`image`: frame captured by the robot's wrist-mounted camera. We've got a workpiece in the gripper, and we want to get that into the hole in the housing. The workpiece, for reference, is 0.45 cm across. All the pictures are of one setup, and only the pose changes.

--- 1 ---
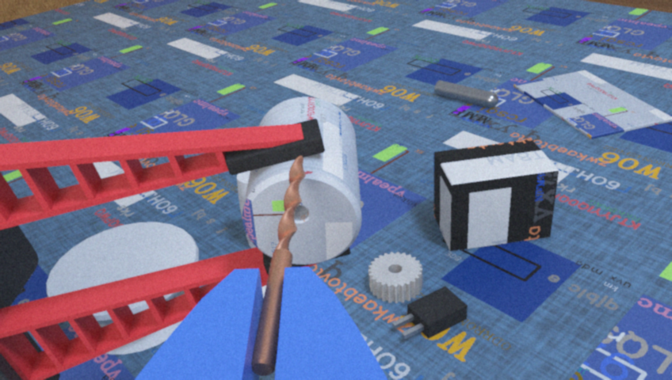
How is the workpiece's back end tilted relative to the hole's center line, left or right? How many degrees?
3 degrees left
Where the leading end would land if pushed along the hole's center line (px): [299, 161]
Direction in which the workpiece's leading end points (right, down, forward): [0.05, -0.58, 0.81]

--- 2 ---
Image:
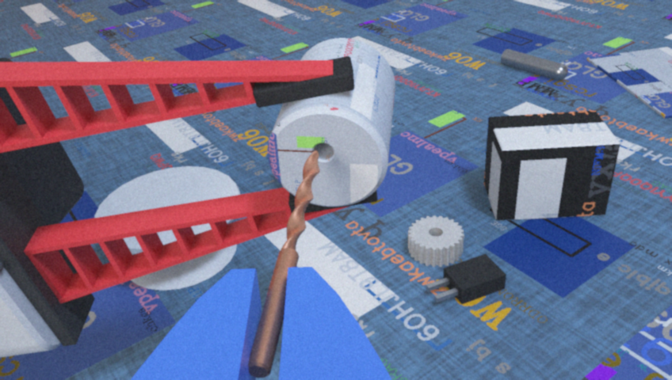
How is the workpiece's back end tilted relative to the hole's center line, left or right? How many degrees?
0 degrees
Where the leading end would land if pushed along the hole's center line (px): [319, 141]
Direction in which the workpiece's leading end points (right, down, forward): [0.12, -0.61, 0.79]

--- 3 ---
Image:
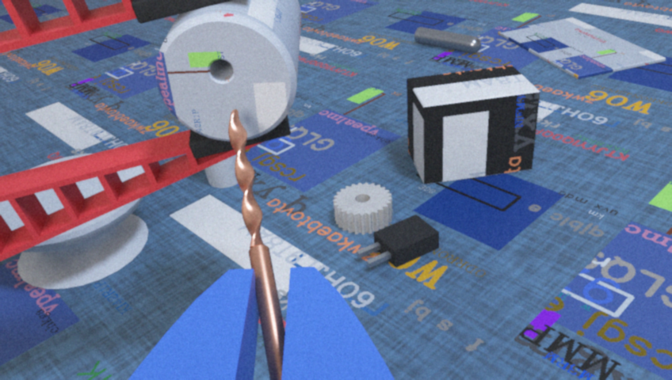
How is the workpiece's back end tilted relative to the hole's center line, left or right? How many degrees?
18 degrees right
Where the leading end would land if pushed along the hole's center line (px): [236, 105]
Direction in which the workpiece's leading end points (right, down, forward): [-0.22, -0.83, 0.52]

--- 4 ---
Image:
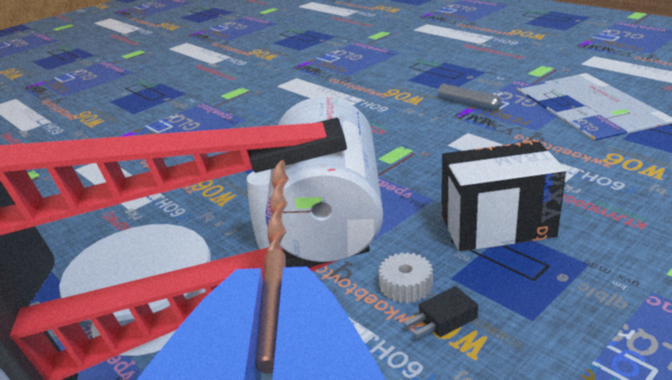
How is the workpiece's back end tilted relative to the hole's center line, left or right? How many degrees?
1 degree right
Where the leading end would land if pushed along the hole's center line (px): [281, 161]
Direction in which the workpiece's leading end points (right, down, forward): [-0.04, -0.55, 0.83]
